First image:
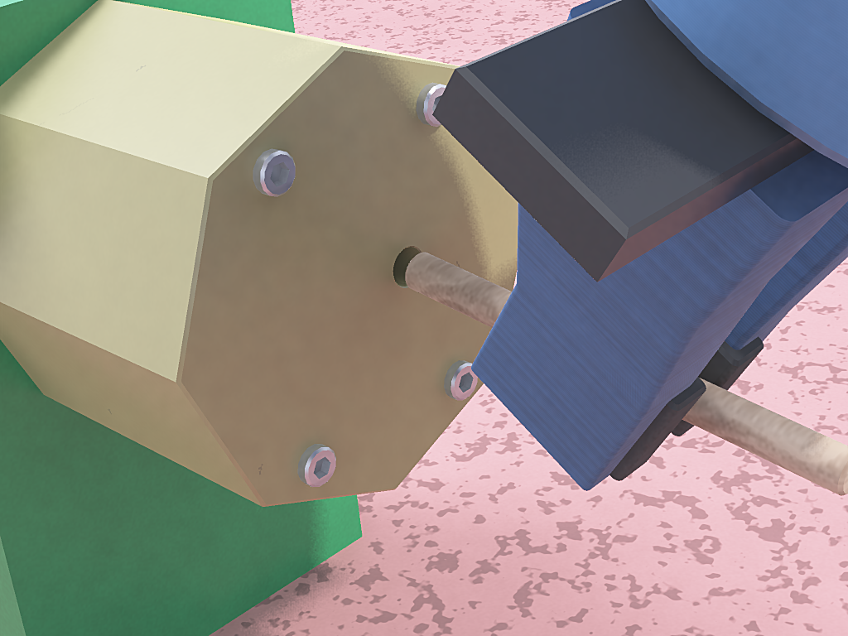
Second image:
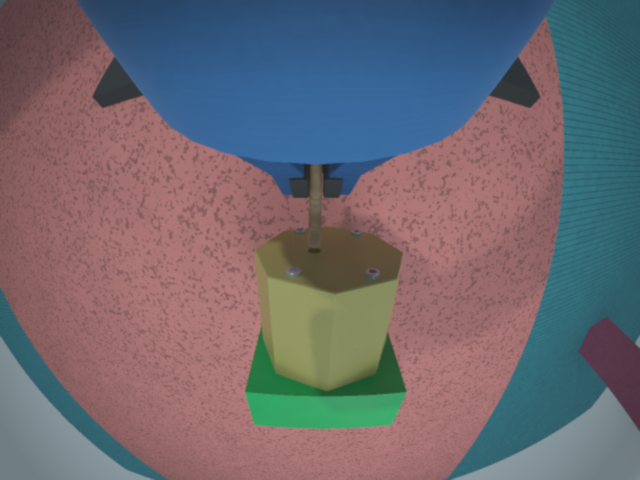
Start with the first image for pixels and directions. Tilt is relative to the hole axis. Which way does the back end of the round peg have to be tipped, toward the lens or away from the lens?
Toward the lens
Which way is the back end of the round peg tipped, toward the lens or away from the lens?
Away from the lens
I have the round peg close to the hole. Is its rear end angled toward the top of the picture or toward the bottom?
Bottom
